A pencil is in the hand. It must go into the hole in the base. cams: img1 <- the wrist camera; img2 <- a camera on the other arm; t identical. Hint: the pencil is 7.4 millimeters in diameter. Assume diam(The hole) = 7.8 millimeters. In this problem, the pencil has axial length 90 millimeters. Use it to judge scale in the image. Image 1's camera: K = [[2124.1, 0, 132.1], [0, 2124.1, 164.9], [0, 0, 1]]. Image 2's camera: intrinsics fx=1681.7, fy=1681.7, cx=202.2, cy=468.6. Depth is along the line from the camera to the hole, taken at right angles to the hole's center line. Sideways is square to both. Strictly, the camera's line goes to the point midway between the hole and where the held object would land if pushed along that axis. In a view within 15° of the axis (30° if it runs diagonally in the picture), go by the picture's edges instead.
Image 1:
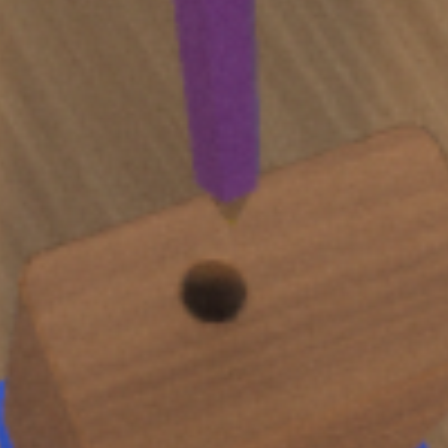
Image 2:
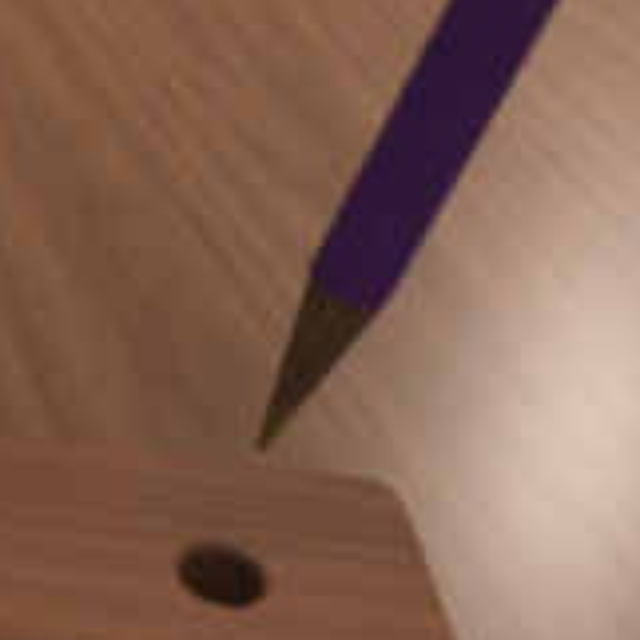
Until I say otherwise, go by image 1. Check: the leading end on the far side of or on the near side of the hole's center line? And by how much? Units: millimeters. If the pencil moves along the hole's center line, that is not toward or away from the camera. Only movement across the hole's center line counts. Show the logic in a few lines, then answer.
Image 1: leading end at [232, 222], hole at [214, 289]
Image 2: leading end at [260, 447], hole at [222, 574]
Let g be the gap along the axis, d the offset away from image 1's camera, and s the offset to the right in image 1
s ≈ -1.0 mm
In image 1 it looks 7.7 mm out along the axis: 0.33 g + 0.94 d + 0.01 s = 7.7
In image 2 it looks 10.7 mm out along the axis: 0.8 g - 0.54 d + 0.24 s = 10.7
Solving: g = 15.5 mm, d = 2.7 mm
=> 2.7 mm to the far side
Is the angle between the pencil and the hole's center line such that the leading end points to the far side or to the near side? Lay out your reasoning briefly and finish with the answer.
Leading end at [232, 222]
50 mm back along its center line: [217, 38]
If it were straight, that would be at [307, 37]
The difference has a component of 31.9 px to the near side
At about 10.11 px/mm, that's 31.9 / 10.11 = 3.2 mm
Its rear end leans asin(3.2 / 50) = 4° that way, so its leading end points to the far side
=> Far side
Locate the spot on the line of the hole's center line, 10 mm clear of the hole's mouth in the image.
[225, 263]
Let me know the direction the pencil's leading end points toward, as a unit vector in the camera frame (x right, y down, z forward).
[0.07, 0.35, 0.93]
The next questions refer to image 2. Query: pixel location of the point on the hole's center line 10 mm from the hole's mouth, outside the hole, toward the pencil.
[251, 483]
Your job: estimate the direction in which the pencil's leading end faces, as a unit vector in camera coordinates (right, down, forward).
[-0.39, 0.74, 0.55]
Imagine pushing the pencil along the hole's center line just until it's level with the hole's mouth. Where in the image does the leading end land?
[213, 592]
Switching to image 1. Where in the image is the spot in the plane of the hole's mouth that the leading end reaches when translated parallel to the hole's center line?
[214, 266]
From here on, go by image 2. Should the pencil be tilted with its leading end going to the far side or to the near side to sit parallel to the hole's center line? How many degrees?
0°
